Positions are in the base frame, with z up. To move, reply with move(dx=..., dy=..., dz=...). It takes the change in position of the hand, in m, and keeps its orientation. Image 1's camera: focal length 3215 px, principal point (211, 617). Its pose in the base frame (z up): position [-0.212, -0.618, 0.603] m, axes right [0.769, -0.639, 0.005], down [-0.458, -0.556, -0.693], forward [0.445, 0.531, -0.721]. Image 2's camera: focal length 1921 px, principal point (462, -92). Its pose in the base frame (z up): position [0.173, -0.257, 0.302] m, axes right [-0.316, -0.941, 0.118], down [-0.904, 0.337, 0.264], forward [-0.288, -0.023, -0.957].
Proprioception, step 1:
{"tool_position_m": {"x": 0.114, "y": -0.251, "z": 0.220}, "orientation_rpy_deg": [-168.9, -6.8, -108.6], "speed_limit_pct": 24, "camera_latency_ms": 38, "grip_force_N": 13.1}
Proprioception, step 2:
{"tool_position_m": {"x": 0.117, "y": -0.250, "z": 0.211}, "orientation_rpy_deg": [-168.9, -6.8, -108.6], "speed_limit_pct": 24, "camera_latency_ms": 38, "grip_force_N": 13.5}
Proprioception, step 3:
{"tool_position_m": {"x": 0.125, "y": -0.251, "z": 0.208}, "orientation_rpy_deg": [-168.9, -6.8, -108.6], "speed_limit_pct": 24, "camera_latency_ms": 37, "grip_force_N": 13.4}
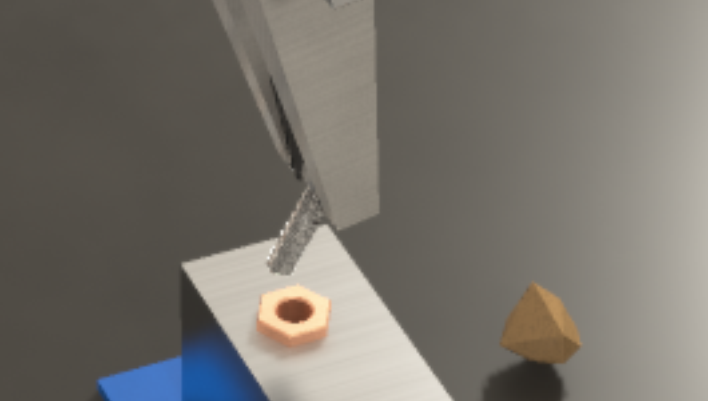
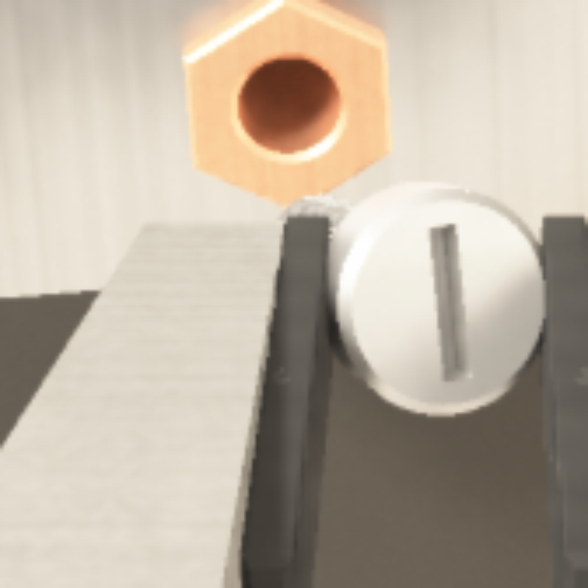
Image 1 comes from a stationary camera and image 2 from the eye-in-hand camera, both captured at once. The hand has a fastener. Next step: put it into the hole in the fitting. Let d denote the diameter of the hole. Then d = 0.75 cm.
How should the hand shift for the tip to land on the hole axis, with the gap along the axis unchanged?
move(dx=0.004, dy=0.000, dz=0.000)

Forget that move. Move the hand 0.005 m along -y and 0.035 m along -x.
move(dx=-0.035, dy=-0.005, dz=0.000)

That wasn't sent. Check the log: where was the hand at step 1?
{"x": 0.114, "y": -0.251, "z": 0.220}
